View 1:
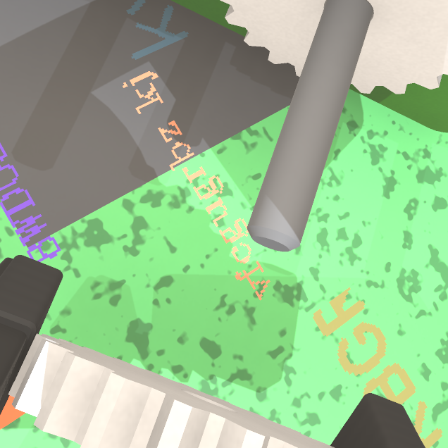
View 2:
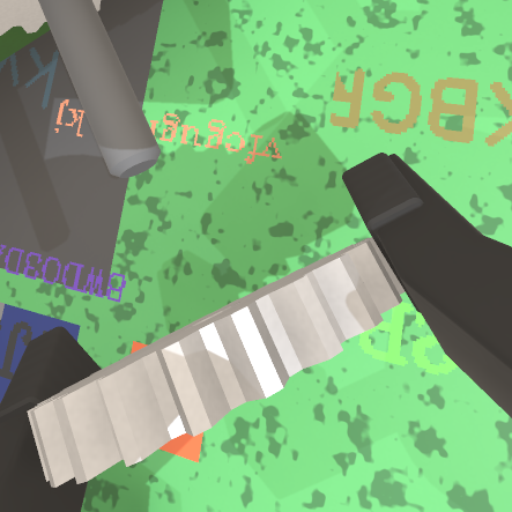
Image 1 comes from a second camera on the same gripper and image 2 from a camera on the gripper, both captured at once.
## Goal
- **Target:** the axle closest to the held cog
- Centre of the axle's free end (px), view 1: [270, 244]
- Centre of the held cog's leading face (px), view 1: [209, 400]
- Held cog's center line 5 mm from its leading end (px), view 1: [197, 435]
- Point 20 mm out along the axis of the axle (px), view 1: [228, 369]
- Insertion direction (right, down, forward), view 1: [0.35, -0.89, 0.30]
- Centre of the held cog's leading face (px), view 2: [212, 315]
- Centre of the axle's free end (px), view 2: [138, 169]
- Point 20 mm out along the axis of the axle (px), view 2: [190, 287]
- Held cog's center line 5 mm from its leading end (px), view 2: [226, 348]
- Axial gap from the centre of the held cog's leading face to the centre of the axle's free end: 25.2 mm
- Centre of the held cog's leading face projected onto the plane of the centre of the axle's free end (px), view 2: [148, 170]
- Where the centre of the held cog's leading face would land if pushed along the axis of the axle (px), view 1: [261, 246]
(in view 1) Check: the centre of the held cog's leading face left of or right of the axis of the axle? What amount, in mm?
Left, 1.2 mm
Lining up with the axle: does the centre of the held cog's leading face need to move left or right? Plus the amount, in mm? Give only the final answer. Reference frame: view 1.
Right, 1.2 mm
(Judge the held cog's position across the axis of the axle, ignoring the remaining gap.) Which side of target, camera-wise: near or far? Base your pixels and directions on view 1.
Far.
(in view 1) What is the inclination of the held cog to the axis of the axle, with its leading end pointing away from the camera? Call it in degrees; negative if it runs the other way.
2
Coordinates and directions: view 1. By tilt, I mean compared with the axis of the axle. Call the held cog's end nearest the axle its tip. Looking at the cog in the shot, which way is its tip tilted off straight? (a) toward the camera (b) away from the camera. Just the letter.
b
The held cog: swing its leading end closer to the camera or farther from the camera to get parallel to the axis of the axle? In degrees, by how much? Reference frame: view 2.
Closer, 1°
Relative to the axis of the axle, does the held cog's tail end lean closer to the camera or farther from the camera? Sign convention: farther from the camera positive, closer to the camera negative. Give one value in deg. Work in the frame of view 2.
-1
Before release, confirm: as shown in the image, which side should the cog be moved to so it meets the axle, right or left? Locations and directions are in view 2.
Left
